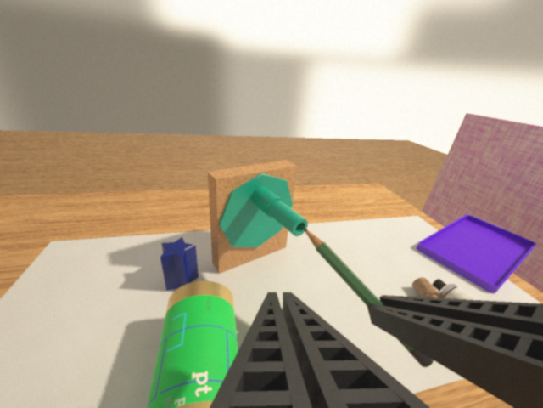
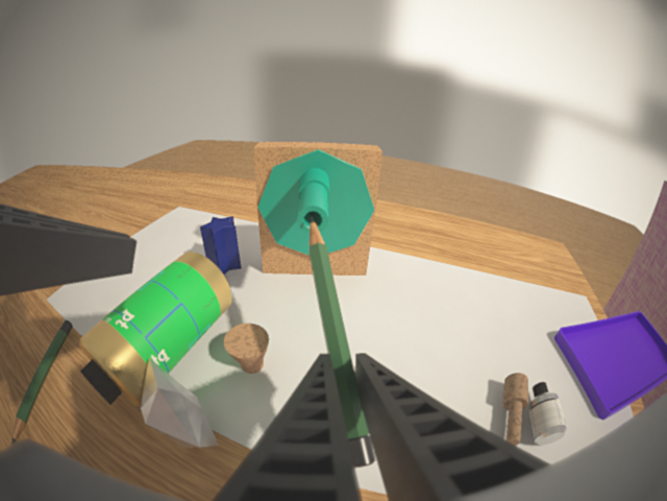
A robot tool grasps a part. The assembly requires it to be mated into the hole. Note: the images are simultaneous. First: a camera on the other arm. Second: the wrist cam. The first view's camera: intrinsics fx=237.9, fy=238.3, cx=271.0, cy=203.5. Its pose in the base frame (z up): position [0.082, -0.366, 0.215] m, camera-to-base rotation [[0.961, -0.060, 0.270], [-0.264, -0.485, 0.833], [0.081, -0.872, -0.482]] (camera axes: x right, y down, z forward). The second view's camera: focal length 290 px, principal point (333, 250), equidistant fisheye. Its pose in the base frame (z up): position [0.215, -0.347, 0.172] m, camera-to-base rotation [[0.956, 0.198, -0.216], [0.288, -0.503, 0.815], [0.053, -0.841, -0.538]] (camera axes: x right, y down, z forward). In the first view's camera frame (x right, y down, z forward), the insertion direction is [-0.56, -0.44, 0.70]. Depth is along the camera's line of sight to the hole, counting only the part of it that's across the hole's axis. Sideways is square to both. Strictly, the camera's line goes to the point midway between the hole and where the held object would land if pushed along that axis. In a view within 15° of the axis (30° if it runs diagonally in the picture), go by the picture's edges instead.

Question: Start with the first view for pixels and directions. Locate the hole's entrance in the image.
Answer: (300, 227)
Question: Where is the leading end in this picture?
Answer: (302, 226)
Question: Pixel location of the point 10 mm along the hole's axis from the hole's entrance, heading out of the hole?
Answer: (307, 233)
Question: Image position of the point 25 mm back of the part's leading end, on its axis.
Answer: (322, 248)
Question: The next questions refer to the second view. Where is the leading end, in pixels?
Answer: (311, 217)
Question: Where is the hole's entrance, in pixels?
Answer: (312, 220)
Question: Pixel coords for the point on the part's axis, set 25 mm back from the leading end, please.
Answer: (318, 253)
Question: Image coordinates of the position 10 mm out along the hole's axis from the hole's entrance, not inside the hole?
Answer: (312, 228)
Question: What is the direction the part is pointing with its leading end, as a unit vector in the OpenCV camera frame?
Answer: [-0.19, -0.81, 0.55]
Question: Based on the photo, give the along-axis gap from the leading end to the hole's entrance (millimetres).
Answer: 3.0
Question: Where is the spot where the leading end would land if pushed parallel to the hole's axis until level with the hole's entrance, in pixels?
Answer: (311, 214)
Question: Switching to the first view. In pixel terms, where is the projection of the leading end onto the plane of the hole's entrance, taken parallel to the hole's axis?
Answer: (300, 225)
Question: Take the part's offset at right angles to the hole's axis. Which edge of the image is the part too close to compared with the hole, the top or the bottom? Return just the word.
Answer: top
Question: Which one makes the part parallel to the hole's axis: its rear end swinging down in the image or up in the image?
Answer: up
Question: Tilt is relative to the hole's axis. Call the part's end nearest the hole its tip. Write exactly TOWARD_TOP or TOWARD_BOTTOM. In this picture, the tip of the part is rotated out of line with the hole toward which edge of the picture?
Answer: TOWARD_TOP
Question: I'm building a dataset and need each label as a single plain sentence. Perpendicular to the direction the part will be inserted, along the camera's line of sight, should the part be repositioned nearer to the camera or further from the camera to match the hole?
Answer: It should be repositioned further from the camera.
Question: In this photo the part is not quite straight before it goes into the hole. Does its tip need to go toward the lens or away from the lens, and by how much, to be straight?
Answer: Away from the lens, 23°
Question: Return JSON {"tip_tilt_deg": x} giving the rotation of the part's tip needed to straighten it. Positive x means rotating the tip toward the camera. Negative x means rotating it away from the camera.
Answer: {"tip_tilt_deg": -23}
